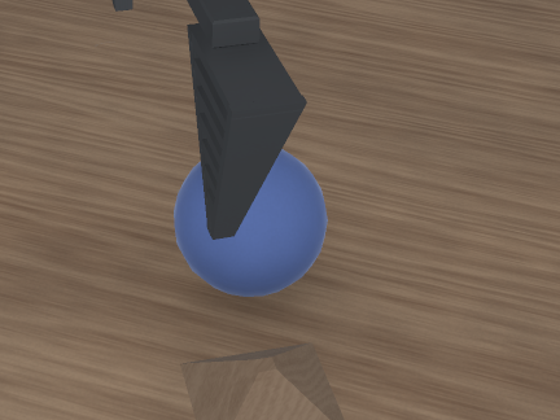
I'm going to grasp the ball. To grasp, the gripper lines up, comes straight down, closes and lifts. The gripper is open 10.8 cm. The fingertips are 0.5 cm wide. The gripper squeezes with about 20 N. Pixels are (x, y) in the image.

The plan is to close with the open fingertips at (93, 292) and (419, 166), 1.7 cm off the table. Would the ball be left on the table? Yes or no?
No
